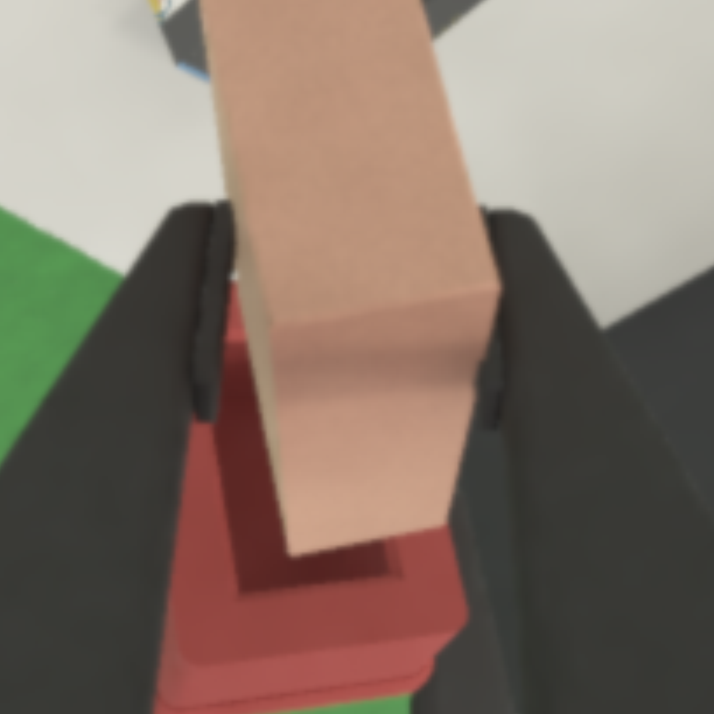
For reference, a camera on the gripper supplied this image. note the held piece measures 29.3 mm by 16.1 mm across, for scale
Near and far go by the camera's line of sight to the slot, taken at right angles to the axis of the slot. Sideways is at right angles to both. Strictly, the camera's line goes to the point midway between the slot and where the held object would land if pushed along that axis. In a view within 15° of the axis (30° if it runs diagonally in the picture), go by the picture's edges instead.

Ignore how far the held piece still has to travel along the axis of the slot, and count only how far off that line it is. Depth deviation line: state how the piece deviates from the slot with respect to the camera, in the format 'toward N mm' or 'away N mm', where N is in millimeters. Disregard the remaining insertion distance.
toward 2.0 mm
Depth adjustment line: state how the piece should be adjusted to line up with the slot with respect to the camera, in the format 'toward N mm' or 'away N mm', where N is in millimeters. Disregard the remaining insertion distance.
away 2.0 mm
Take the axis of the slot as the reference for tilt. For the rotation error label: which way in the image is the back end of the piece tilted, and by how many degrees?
Left, 9°
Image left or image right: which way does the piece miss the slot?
Image right
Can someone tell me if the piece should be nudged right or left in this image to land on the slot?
It should be nudged left.
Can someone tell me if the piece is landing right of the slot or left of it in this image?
It's landing right of it.
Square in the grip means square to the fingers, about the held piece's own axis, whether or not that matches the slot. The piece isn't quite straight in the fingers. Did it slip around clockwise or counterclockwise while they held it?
It slipped around counterclockwise, 13 degrees.
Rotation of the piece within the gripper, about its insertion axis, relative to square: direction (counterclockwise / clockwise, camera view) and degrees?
counterclockwise, 13°
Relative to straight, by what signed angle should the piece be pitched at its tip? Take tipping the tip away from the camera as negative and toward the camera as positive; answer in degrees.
+8°
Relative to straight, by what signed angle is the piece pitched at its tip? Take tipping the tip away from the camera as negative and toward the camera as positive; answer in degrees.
-8°
